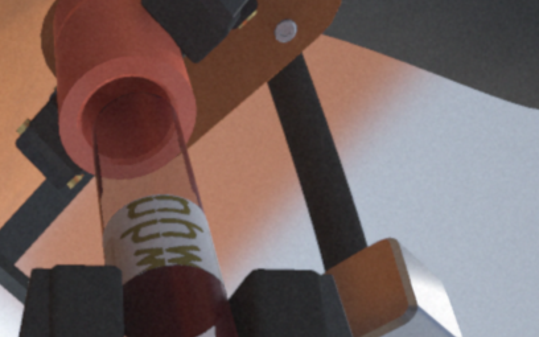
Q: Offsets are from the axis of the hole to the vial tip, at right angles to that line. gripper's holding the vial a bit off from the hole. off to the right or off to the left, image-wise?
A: to the right

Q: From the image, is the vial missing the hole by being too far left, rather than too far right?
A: No

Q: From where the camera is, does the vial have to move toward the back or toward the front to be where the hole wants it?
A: back

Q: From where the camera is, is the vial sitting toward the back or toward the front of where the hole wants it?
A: front

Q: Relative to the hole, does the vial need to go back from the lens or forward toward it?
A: Back from the lens, 4.2 mm.
